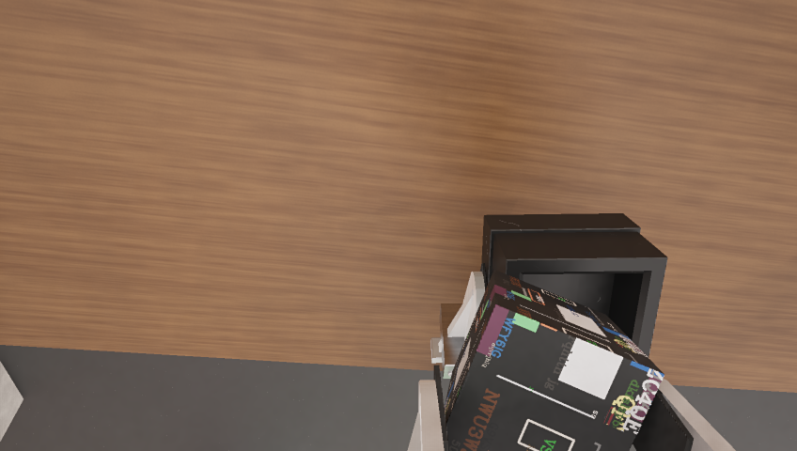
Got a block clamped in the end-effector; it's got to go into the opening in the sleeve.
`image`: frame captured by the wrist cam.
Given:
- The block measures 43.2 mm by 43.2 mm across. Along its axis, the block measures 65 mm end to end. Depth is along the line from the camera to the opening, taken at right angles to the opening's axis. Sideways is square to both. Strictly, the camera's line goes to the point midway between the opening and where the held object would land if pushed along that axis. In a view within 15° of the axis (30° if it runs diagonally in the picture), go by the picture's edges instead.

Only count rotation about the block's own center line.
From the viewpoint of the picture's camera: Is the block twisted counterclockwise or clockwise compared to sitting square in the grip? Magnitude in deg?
clockwise, 21.9°
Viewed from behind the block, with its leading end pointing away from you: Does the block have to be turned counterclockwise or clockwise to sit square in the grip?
counterclockwise
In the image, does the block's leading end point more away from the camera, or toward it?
away
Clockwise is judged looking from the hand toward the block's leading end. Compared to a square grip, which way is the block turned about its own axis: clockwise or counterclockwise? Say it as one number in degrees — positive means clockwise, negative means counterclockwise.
+21.9
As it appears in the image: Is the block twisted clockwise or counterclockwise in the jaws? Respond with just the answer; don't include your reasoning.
clockwise
